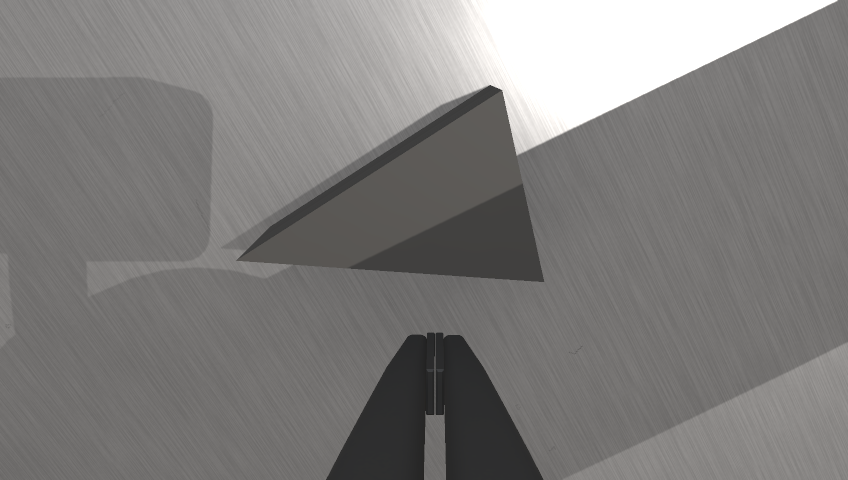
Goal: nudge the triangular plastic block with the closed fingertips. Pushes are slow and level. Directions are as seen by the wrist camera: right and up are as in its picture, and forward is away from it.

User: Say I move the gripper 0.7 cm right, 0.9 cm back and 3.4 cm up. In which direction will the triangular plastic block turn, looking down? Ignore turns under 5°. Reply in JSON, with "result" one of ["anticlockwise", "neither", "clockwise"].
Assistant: {"result": "anticlockwise"}

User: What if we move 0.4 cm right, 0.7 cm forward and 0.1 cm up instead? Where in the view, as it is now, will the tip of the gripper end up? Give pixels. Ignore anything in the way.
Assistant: (451, 344)

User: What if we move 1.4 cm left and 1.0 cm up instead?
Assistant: (373, 307)
